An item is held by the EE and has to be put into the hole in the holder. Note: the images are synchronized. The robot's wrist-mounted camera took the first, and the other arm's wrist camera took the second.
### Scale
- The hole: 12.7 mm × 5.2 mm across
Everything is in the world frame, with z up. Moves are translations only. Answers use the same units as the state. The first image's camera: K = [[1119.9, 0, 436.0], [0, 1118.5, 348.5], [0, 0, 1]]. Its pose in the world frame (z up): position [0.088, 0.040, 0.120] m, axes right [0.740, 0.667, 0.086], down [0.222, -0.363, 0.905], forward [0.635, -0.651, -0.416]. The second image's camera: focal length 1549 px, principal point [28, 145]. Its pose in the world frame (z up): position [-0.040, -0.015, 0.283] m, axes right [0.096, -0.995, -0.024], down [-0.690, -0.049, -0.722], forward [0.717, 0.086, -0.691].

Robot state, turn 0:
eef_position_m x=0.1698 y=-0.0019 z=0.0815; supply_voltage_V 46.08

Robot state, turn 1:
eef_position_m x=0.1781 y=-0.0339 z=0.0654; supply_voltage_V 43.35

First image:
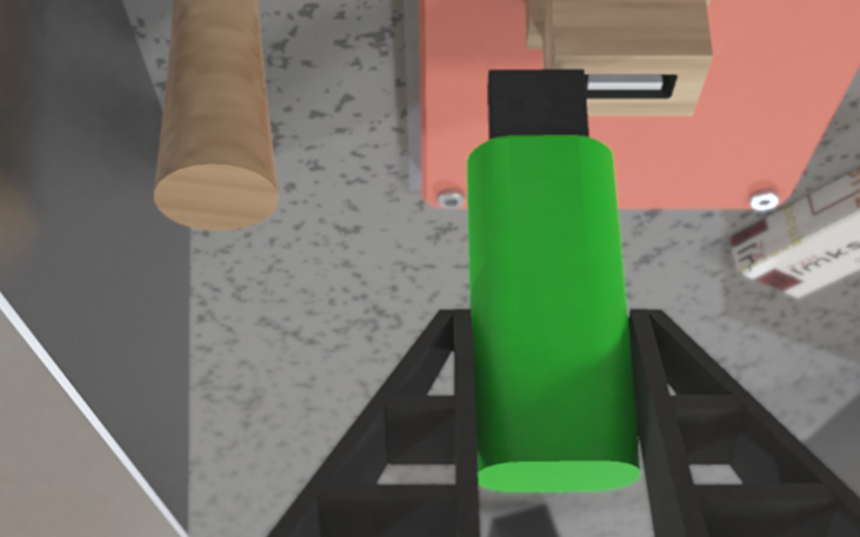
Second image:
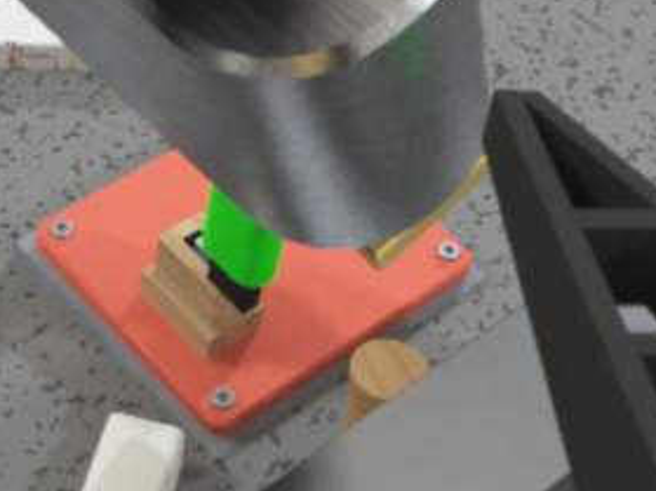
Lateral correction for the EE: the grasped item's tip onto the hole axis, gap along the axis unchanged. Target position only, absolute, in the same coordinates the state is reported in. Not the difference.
x=0.1905 y=-0.0291 z=0.0664

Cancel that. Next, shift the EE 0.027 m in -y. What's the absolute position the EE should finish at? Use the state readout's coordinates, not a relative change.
x=0.1781 y=-0.0609 z=0.0654
